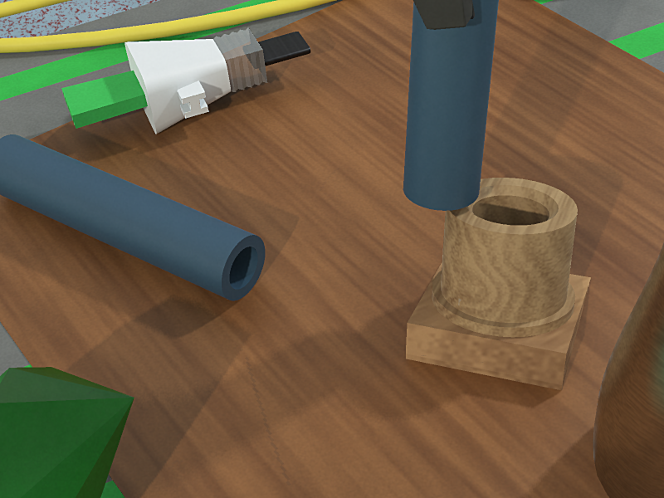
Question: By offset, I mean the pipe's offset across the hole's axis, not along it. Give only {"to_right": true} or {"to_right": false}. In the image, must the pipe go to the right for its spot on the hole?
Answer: {"to_right": true}

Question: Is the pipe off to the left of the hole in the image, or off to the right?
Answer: It's off to the left.

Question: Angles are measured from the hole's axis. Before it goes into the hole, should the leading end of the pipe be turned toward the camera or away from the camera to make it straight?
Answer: toward

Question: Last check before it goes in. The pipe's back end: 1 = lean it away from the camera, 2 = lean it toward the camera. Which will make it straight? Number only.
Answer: 1

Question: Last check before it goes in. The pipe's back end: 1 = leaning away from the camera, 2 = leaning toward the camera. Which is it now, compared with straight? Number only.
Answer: 2
